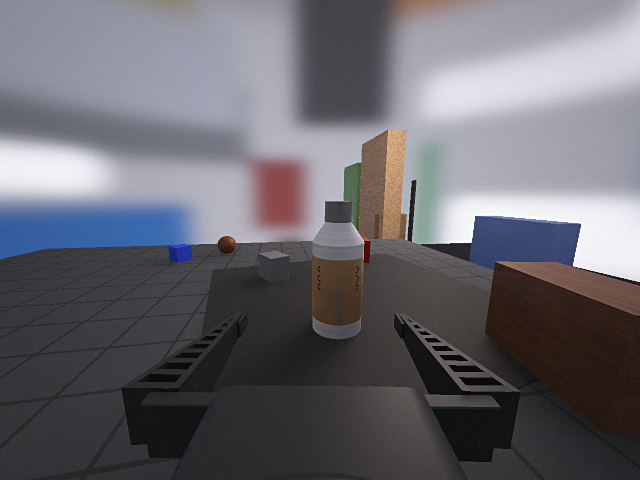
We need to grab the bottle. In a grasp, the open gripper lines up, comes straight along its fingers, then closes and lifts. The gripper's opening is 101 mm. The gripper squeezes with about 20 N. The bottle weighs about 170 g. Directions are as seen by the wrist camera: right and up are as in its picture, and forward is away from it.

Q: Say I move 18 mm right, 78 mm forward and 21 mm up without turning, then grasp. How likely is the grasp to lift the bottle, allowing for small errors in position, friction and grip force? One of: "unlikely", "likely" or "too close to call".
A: too close to call

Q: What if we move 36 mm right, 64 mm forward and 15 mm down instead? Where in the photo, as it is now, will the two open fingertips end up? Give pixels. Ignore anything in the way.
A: [305, 311] and [411, 312]

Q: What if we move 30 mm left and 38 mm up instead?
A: [204, 263] and [350, 264]
